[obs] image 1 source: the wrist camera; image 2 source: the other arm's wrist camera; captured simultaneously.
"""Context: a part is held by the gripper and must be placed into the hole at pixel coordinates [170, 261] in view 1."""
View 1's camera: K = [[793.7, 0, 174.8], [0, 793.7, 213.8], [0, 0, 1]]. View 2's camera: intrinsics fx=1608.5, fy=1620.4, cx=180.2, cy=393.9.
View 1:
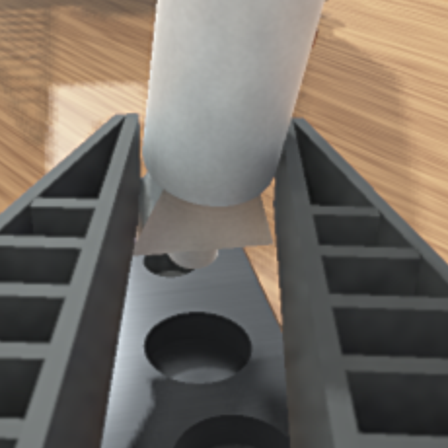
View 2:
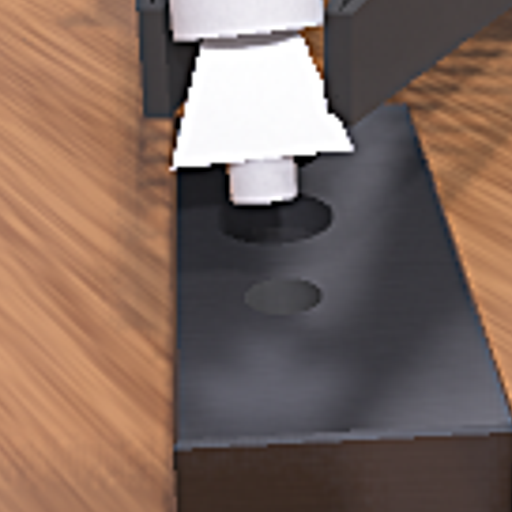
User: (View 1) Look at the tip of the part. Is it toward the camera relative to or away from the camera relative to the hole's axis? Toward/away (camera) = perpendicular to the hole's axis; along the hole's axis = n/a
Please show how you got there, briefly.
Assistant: View 1: tip at (191, 248), hole at (170, 261)
View 2: tip at (264, 198), hole at (284, 296)
Let g be the gap along the axis, d the offset away from view 1's camera, and s the offset to the right in view 1
s ≈ 3.6 mm
In view 1 it looks 2.0 mm out along the axis: 0.82 g + 0.57 d - 0.01 s = 2.0
In view 2 it looks 12.7 mm out along the axis: 0.88 g - 0.47 d + 0.07 s = 12.7
Solving: g = 9.1 mm, d = -9.5 mm
So: Toward

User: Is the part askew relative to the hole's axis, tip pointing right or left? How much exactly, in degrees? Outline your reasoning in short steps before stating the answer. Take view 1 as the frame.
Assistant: Tip at (191, 248)
30 mm back along its center line: (218, 109)
If it were straight, that would be at (193, 74)
The difference has a component of 23.4 px right
At about 7.19 px/mm, that's 23.4 / 7.19 = 3.3 mm
Its rear end leans asin(3.3 / 30) = 6° that way, so its tip points left
So: 6° left

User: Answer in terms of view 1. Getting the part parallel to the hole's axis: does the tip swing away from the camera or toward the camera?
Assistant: Toward
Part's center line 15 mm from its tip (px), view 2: (253, 81)
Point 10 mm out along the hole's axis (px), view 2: (282, 225)
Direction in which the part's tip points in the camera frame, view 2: [0.11, 0.97, 0.23]
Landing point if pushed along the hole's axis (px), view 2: (266, 261)
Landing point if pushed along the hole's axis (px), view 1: (191, 293)
